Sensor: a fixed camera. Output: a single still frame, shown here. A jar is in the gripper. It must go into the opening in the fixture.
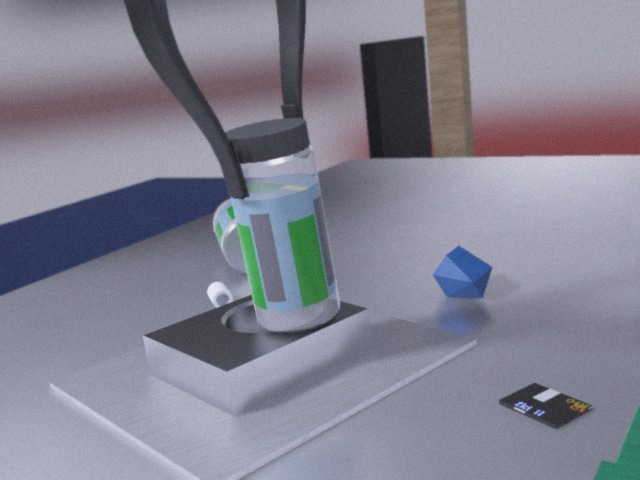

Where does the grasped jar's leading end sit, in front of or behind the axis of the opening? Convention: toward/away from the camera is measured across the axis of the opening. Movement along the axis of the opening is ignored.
In front
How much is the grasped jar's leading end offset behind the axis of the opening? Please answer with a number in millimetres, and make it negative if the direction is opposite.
-14
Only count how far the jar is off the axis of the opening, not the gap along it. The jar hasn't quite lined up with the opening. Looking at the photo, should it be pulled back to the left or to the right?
It should be pulled back to the left.
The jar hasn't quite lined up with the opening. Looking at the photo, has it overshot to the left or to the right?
It has overshot to the right.
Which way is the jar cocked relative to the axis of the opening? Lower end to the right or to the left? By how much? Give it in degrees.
Right, 4°
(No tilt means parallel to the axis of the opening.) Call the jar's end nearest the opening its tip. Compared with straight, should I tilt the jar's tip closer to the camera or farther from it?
Closer to the camera.
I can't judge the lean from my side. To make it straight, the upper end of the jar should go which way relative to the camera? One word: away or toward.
away
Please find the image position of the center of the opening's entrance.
(272, 313)
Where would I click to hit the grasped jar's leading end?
(299, 314)
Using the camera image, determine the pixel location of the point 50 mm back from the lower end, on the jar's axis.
(282, 226)
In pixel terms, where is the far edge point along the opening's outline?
(271, 297)
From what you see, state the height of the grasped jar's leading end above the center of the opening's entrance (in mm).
2 mm
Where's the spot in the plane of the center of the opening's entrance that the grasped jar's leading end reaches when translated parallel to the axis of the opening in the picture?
(299, 318)
